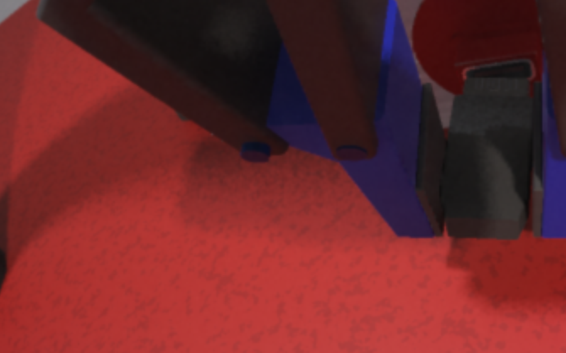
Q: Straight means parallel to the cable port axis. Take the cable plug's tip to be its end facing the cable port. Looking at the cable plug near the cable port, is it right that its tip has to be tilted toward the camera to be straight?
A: No

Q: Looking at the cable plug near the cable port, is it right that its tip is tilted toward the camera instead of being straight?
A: Yes

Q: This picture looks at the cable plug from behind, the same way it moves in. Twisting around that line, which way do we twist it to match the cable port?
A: Counterclockwise.

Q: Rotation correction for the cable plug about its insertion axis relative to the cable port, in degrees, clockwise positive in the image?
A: -11

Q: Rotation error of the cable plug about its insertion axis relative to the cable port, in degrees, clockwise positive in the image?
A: +11
